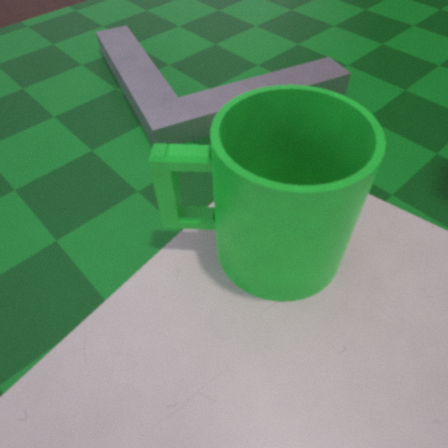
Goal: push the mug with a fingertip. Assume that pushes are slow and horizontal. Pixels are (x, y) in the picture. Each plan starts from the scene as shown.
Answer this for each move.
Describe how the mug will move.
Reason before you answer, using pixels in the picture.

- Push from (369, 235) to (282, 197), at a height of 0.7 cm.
Center of mass: (272, 205)
Looking along the push, its line passes 3.3 cm right of the center of mass.
Pushing on the right turns it counterclockwise.
Answer: It slides, and turns counterclockwise by about 35° (seen from above).

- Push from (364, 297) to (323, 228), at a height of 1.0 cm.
Center of mass: (272, 205)
Looking along the push, its line passes 3.1 cm right of the center of mass.
Pushing on the right turns it counterclockwise.
Answer: It slides, and turns counterclockwise by about 25° (seen from above).

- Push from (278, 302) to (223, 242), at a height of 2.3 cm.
Center of mass: (272, 205)
Looking along the push, its line passes 2.8 cm left of the center of mass.
Pushing on the left turns it clockwise.
Answer: It slides, and turns clockwise by about 15° (seen from above).
